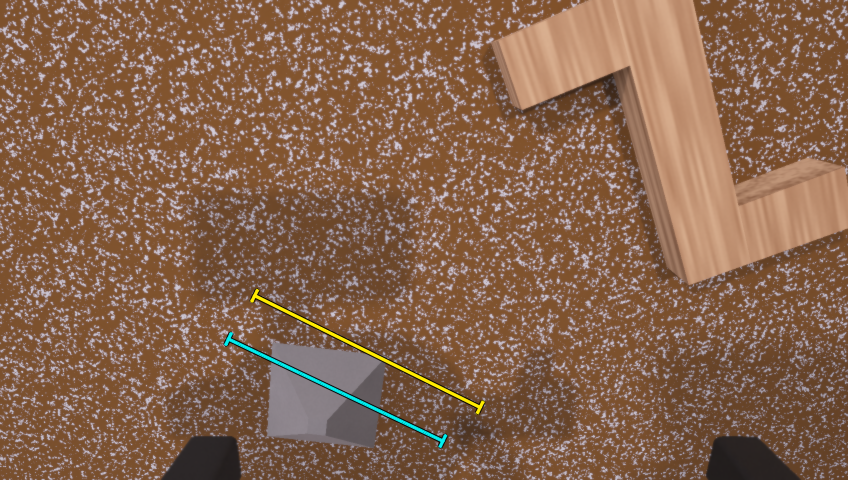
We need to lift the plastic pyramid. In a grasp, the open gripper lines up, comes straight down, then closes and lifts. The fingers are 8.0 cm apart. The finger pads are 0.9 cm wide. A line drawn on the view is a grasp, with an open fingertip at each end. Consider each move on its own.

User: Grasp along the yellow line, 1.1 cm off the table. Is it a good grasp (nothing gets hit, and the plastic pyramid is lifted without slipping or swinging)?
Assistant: No

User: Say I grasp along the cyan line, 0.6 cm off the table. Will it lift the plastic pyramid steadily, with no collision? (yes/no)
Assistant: no

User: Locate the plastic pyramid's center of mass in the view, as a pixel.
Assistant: (322, 405)
